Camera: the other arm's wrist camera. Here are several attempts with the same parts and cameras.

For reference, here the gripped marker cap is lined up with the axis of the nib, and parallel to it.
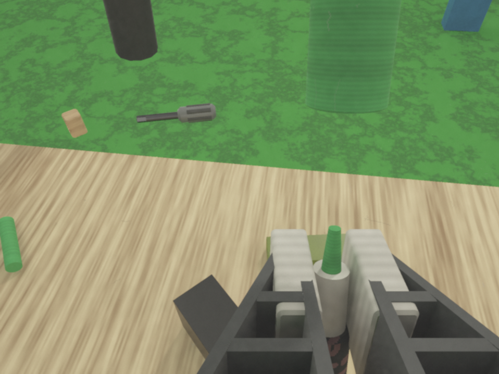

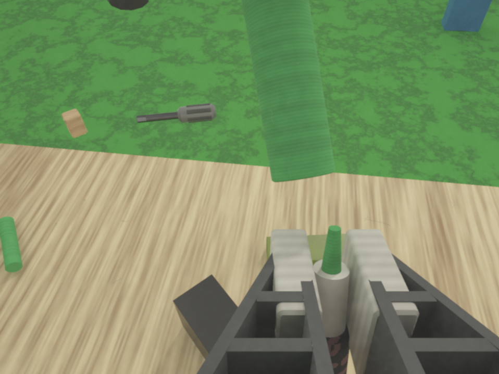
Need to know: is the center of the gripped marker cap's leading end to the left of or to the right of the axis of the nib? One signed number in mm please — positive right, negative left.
-6.0
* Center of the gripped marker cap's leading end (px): x=303, y=176
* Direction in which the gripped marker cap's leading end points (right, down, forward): [0.17, 0.98, 0.07]

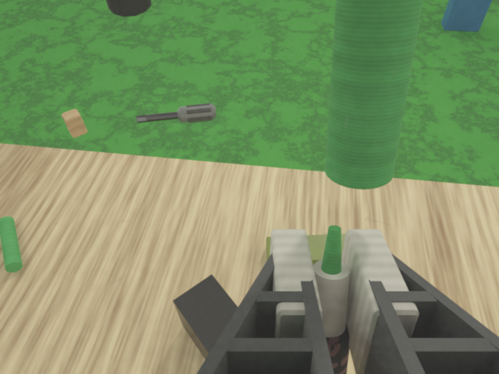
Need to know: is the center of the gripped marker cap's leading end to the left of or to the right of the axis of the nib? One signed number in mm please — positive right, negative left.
+3.0
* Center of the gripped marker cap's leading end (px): x=358, y=173
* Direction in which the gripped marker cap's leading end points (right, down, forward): [0.04, 0.85, 0.52]

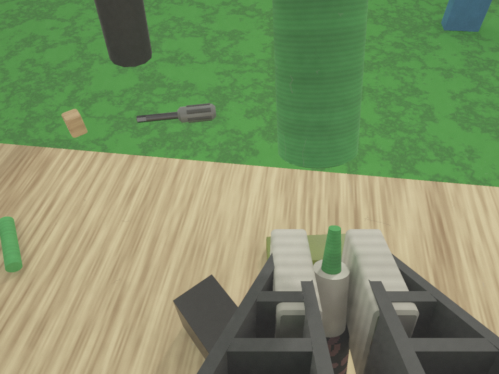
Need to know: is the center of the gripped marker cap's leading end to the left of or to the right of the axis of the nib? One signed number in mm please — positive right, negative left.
-3.6
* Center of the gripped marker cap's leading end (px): x=317, y=152
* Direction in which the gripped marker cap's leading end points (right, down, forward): [0.07, 0.88, 0.47]

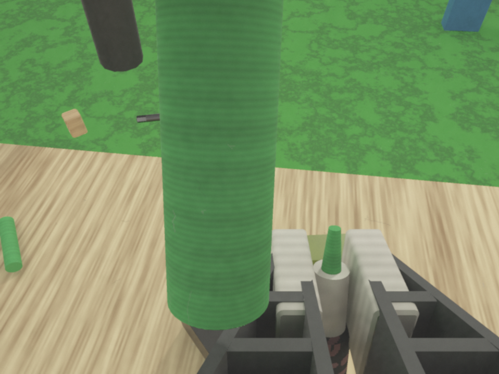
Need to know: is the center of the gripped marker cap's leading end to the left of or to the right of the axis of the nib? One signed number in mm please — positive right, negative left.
-15.5
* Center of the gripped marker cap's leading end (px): x=218, y=299
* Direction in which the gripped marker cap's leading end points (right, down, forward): [-0.03, 0.96, 0.29]
